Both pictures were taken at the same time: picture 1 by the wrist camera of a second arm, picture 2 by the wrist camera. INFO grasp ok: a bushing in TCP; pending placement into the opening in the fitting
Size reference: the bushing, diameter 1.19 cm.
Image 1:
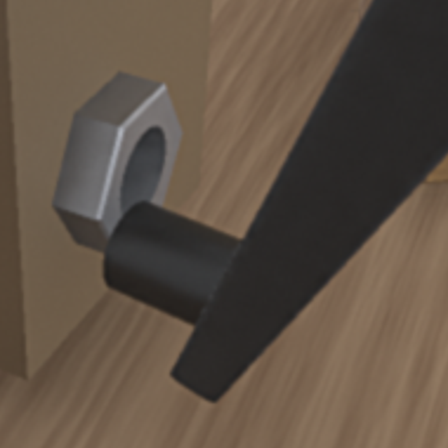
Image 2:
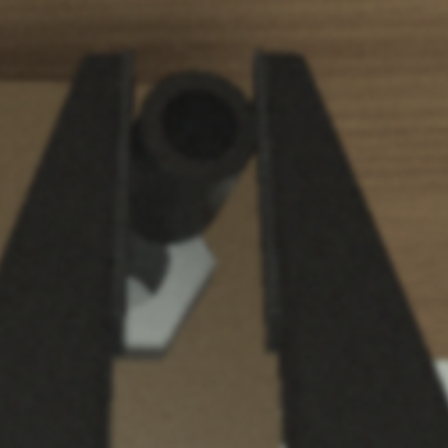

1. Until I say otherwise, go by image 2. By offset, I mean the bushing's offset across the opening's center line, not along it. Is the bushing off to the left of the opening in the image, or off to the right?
It's off to the right.
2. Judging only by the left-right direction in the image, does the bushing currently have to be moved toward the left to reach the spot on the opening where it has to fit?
Yes
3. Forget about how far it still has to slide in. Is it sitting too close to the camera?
No
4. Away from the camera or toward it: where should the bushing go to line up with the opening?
Toward it
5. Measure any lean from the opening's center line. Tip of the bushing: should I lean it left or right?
Right.
